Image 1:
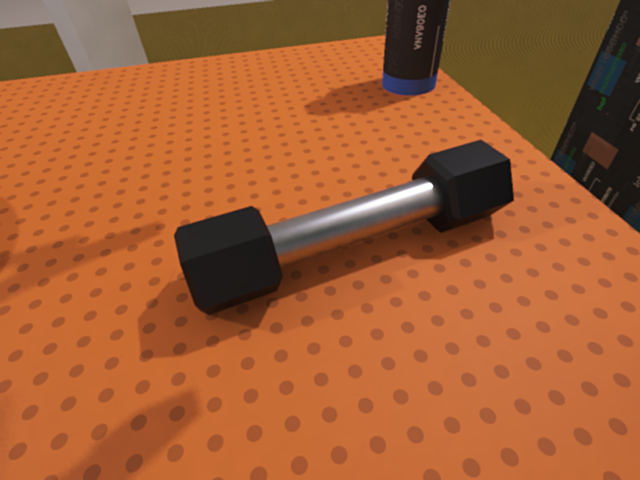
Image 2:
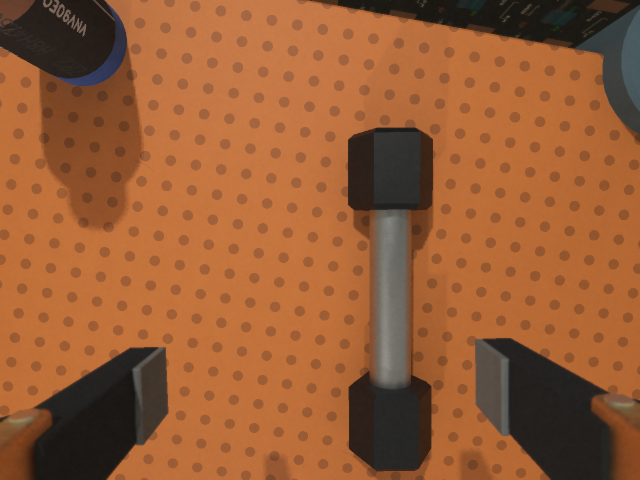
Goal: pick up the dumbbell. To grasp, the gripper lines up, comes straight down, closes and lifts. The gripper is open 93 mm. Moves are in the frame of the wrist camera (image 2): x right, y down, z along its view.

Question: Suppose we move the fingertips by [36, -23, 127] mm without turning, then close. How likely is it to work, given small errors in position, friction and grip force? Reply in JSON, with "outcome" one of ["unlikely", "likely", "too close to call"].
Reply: {"outcome": "likely"}
